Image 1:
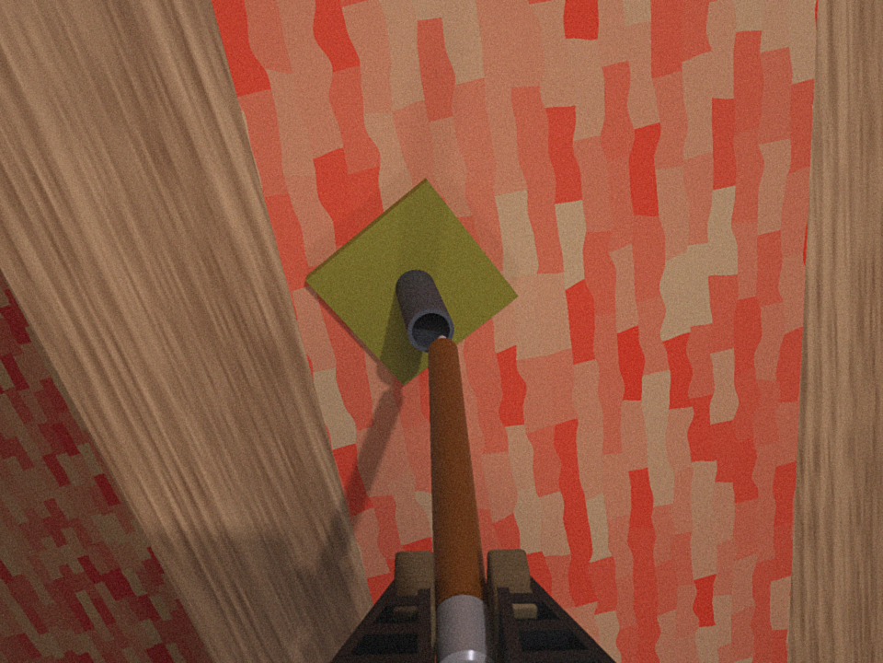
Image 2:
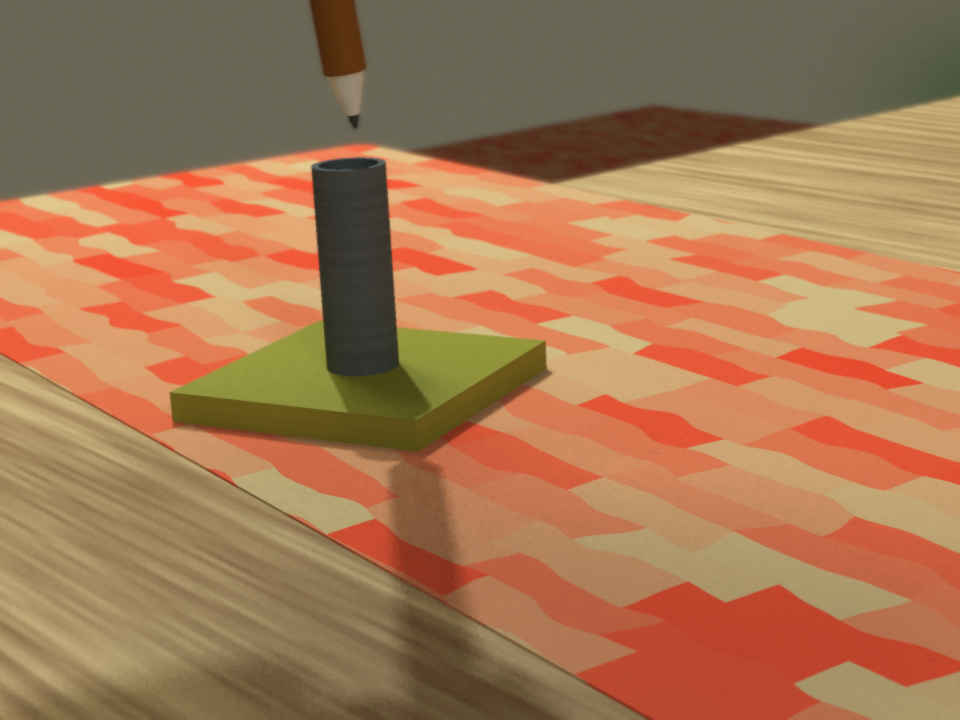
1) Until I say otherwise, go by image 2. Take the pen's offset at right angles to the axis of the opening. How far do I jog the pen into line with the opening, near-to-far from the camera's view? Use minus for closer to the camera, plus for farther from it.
-2.0 mm
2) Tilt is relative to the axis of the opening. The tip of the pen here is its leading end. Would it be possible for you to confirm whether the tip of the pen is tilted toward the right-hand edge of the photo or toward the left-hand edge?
It is tilted toward the right-hand edge.
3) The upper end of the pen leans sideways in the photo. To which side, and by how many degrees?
Left, 6°
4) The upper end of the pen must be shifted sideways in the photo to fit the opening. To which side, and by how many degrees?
Right, 6°
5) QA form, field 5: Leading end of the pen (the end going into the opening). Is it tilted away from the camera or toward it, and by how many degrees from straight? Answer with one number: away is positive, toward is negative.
3°
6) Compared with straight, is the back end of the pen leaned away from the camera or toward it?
Toward the camera
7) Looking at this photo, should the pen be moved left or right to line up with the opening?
It should be moved left.
